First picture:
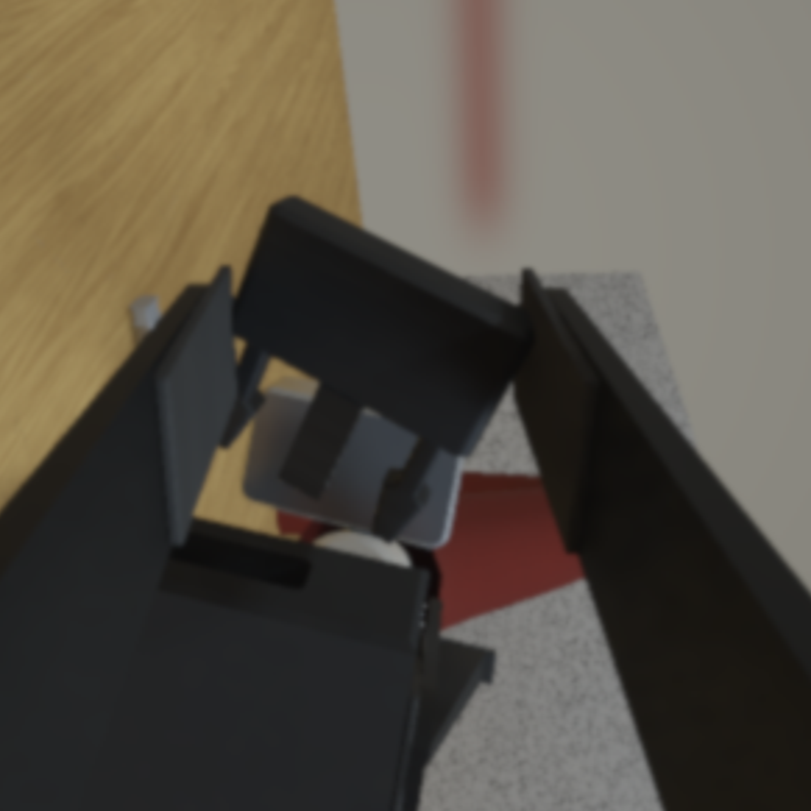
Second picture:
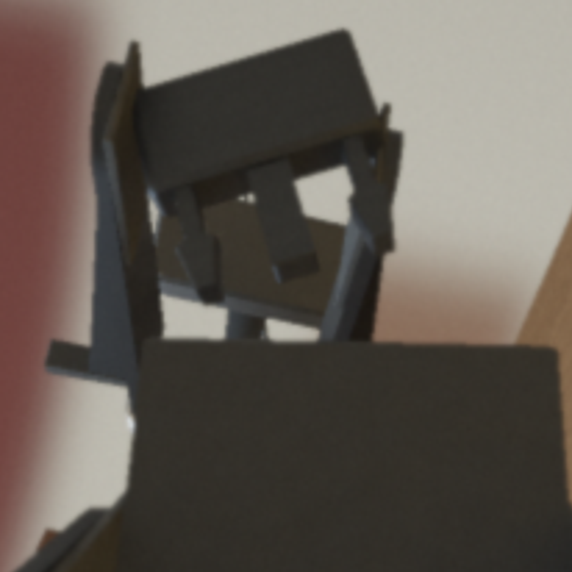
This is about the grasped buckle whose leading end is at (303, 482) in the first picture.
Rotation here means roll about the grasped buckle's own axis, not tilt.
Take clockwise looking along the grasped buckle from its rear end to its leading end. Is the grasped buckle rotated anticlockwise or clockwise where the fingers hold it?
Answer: Clockwise
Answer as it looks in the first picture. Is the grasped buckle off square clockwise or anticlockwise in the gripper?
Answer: Clockwise
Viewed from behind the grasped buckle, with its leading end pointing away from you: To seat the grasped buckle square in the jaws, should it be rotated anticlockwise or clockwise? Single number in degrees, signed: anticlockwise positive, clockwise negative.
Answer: 17.0
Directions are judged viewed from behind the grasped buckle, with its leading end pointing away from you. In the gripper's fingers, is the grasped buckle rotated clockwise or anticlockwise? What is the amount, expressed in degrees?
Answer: Clockwise, 17.0 deg
